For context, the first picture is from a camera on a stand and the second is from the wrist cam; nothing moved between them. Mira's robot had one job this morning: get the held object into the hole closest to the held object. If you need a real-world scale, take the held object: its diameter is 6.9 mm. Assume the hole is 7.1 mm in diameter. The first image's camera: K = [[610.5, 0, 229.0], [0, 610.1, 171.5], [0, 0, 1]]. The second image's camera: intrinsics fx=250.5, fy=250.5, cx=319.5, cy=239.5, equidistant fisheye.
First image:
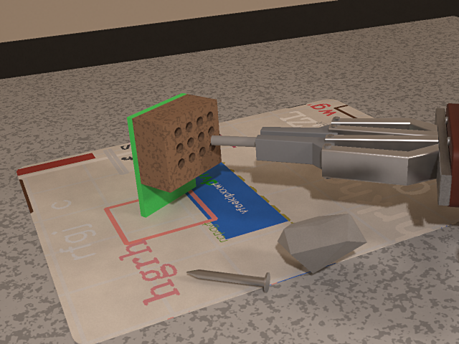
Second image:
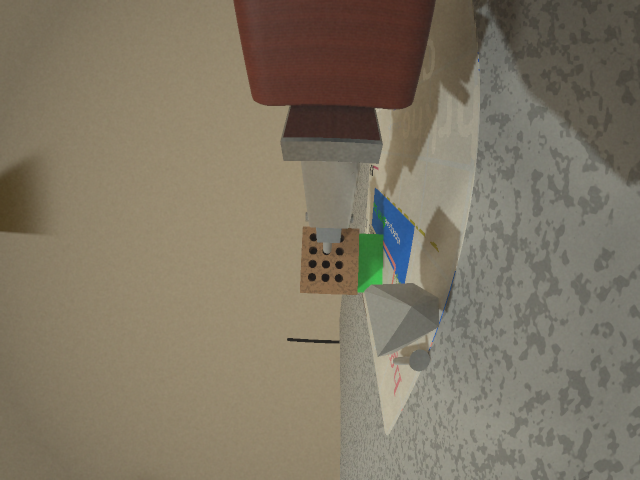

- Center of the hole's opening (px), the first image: (201, 136)
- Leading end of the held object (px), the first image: (212, 140)
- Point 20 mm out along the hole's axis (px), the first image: (223, 142)
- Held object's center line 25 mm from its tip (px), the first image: (247, 141)
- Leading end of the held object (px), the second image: (327, 249)
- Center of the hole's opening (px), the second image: (326, 251)
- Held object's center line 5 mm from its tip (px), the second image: (327, 246)
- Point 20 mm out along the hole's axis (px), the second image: (326, 248)
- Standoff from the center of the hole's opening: 1.0 cm
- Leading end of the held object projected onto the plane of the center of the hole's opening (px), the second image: (327, 250)
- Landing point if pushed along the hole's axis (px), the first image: (201, 137)
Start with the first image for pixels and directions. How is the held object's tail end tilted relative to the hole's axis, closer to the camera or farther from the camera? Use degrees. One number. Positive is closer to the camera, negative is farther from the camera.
-18.9
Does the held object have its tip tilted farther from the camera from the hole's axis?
No
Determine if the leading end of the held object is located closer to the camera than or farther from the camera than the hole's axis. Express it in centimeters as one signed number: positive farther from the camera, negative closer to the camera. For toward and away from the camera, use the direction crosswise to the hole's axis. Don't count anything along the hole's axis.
0.1
